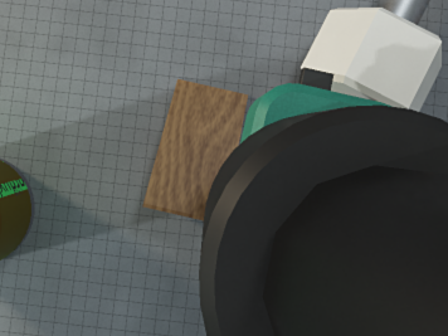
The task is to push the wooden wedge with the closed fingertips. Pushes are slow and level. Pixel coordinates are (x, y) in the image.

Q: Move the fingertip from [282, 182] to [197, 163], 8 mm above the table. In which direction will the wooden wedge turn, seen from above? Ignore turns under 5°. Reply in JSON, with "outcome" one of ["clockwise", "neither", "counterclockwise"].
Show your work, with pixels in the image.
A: In the image, it goes mostly left.
The center of mass is at [195, 163].
The push's line passes through the center of mass.
Pushing left, through the center of mass, slides it with almost no turn.
Answer: {"outcome": "neither"}
